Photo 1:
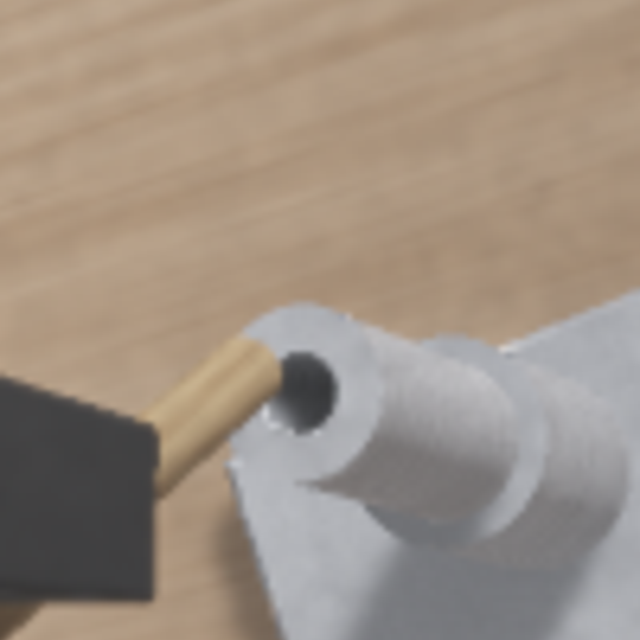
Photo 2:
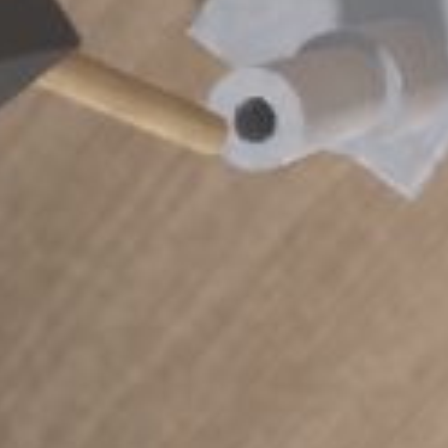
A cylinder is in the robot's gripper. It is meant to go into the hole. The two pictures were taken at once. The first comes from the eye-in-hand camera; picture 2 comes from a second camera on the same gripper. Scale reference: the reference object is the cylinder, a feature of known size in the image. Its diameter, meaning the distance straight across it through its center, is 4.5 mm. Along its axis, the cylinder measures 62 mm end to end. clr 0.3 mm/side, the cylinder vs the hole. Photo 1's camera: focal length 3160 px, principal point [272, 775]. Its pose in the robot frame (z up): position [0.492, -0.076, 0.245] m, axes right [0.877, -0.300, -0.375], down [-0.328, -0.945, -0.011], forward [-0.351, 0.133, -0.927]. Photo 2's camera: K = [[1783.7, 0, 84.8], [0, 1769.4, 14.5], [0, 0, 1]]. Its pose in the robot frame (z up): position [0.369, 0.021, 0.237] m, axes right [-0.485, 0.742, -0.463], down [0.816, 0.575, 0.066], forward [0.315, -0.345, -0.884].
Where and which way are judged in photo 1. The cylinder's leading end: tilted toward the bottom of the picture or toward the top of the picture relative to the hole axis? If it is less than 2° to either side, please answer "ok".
up
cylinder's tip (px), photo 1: [246, 372]
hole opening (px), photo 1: [299, 393]
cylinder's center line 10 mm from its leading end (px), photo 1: [183, 427]
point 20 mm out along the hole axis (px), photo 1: [172, 351]
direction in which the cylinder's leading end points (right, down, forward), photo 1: [0.36, -0.43, 0.83]
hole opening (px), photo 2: [254, 119]
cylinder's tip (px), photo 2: [211, 134]
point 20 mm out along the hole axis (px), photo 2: [177, 142]
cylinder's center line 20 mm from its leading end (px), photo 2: [88, 81]
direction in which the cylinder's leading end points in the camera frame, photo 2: [0.64, 0.30, 0.71]
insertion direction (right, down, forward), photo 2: [0.46, -0.07, 0.88]
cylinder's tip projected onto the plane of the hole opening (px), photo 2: [249, 122]
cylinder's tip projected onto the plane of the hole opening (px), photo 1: [308, 393]

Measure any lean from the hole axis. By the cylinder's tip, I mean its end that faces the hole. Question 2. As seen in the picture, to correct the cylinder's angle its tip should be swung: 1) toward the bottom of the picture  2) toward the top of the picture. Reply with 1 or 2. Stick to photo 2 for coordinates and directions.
2

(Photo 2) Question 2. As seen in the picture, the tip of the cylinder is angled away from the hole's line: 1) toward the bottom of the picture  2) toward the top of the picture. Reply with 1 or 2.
1
